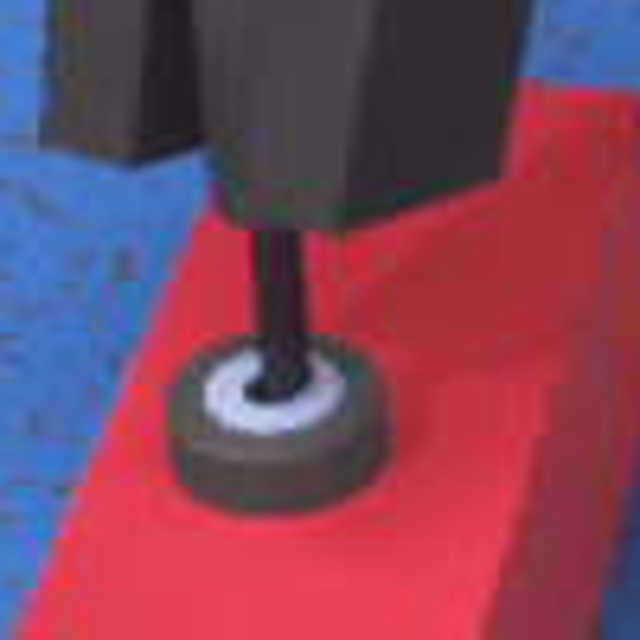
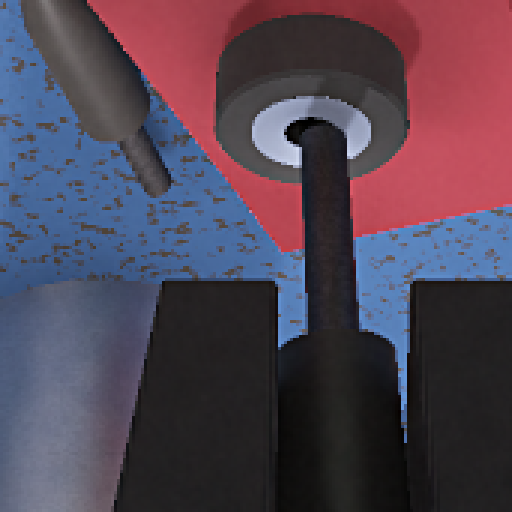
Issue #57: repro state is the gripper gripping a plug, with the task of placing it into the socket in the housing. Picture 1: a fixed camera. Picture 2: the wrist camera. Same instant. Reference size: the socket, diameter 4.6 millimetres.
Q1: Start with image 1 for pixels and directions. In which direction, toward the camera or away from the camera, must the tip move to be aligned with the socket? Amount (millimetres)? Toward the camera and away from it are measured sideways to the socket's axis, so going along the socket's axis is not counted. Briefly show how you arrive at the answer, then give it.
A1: Image 1: tip at [287, 388], socket at [272, 390]
Image 2: tip at [322, 131], socket at [311, 132]
Let g be the gap along the axis, d the offset away from image 1's camera, and s the offset to the right in image 1
s ≈ 1.1 mm
In image 1 it looks 0.1 mm out along the axis: 0.81 g + 0.58 d = 0.1
In image 2 it looks -0.1 mm out along the axis: 0.84 g - 0.43 d - 0.33 s = -0.1
Solving: g = 0.2 mm, d = -0.2 mm
Answer: Away, 0.2 mm
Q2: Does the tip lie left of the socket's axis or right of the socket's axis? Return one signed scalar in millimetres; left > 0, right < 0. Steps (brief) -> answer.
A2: Tip at [287, 388], socket at [272, 390]
Gap along the axis ≈ 0.2 mm
Pushed straight in, it lands at [287, 390]
Its miss has a component of 14.3 px right
Scale that way ≈ 13.37 px/mm
Offset = 14.3 / 13.37 = 1.1 mm
Answer: -1.1
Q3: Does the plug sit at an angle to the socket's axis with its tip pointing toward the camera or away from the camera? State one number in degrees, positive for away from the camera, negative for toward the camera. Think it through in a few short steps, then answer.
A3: If it were straight, the plug would be seen about 54° from end-on
It's seen about 51° from end-on
Its back end leans 54 - 51 = 3° toward the camera, so its tip points away from the camera
Answer: 3
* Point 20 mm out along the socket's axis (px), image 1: [252, 167]
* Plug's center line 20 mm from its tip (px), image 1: [270, 173]
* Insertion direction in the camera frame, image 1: [0.00, 0.81, 0.58]
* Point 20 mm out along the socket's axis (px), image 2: [312, 381]
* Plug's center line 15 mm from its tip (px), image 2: [333, 314]
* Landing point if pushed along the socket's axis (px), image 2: [322, 129]
